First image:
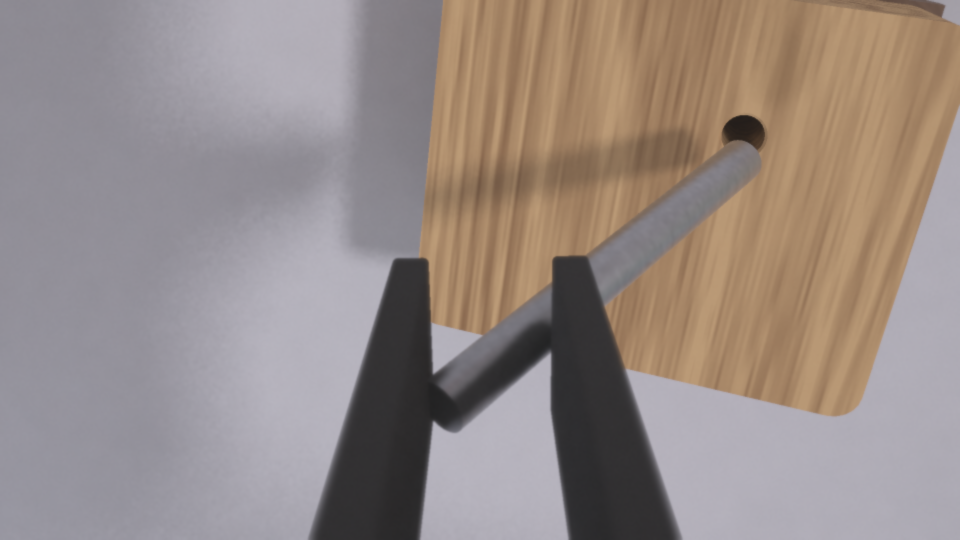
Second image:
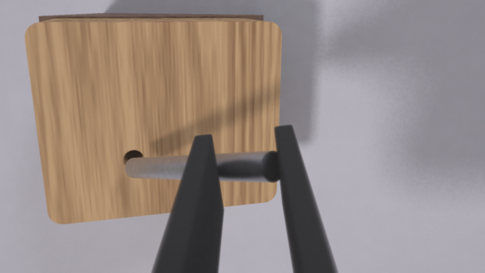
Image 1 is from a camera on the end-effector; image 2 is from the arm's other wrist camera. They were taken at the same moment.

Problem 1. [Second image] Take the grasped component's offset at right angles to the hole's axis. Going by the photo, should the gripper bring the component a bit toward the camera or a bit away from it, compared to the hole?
A bit away from the camera, 1.1 mm.
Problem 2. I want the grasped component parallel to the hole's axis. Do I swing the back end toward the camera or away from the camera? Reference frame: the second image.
Away
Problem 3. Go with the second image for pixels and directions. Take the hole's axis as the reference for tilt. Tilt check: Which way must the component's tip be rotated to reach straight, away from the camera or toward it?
The tip must be rotated 18° toward the camera.
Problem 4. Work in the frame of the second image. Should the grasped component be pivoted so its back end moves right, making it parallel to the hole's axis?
No
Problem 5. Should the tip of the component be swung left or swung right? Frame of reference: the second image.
It should be swung right.
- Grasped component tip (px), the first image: [741, 160]
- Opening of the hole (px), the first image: [742, 136]
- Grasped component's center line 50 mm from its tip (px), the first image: [500, 357]
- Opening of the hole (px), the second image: [134, 159]
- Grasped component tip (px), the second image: [134, 167]
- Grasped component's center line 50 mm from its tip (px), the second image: [242, 166]
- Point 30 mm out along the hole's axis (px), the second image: [137, 199]
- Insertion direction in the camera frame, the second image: [-0.25, -0.28, 0.93]
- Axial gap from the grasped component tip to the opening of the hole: 10.3 mm
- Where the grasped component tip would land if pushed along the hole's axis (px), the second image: [133, 156]
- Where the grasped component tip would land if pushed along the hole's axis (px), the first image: [741, 143]
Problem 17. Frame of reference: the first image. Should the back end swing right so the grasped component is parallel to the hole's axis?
Yes
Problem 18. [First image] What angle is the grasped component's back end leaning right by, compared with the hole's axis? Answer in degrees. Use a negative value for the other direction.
-27
